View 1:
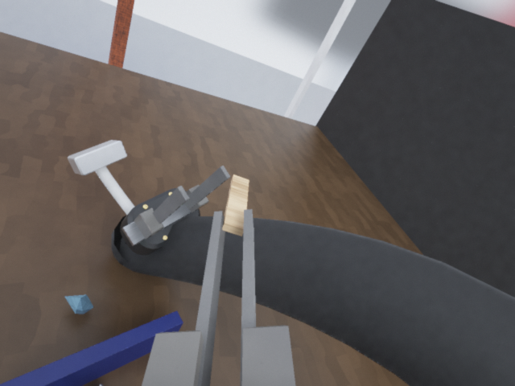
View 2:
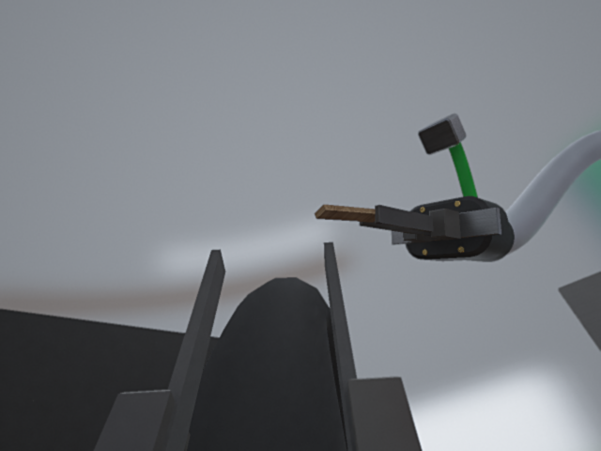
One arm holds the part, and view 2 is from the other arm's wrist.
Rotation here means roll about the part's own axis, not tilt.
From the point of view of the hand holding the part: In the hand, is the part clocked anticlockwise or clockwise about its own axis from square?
Clockwise

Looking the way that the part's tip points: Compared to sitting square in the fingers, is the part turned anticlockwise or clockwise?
Clockwise

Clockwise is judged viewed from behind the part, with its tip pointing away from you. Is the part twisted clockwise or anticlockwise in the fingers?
Clockwise

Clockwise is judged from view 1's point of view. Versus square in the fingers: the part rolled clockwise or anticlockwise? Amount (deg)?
Clockwise, 25°
